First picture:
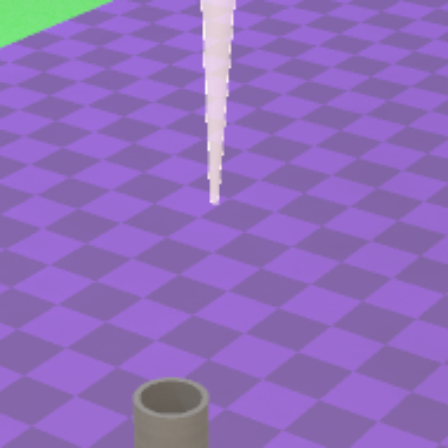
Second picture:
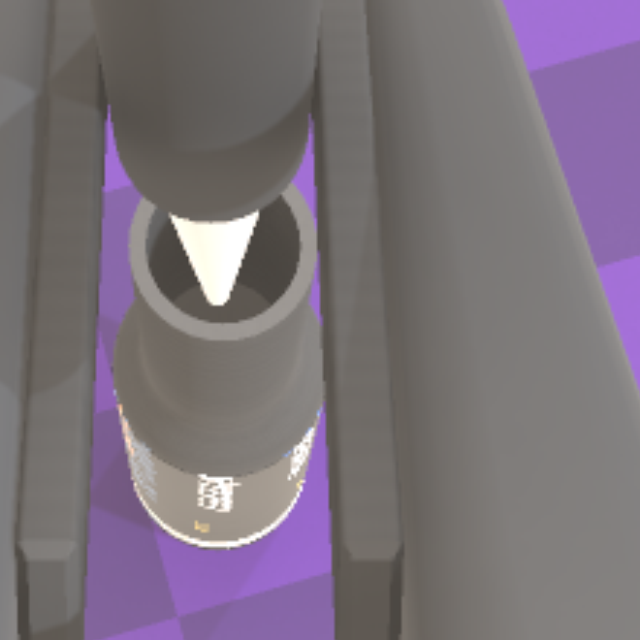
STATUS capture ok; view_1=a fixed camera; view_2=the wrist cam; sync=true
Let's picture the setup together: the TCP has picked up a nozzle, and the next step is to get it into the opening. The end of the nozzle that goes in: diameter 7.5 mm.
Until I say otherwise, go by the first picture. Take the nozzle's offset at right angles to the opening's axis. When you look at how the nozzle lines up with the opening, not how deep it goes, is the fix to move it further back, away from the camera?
No

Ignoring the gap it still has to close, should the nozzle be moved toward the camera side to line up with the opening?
Yes

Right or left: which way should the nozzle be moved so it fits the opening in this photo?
left
